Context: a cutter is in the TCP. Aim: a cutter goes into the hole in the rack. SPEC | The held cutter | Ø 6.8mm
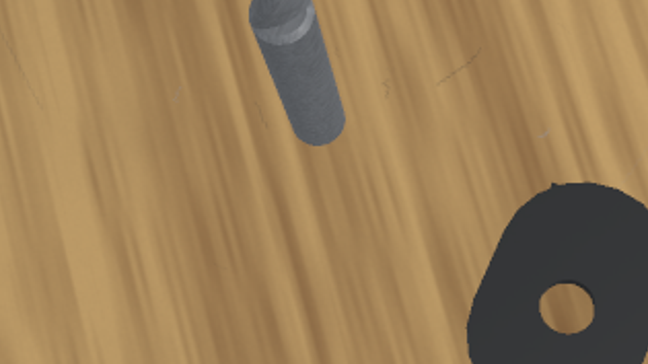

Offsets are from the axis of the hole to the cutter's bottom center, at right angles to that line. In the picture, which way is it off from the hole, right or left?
left
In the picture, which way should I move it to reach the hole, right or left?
right
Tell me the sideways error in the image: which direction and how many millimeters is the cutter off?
Left, 34.9 mm
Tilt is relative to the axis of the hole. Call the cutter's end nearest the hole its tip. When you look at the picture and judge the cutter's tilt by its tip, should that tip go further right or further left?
The tip should go further left.
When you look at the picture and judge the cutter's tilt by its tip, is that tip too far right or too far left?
The tip is too far right.
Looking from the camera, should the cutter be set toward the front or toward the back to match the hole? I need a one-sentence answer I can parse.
It should be set toward the front.
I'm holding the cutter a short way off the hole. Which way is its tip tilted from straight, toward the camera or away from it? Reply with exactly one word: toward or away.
away
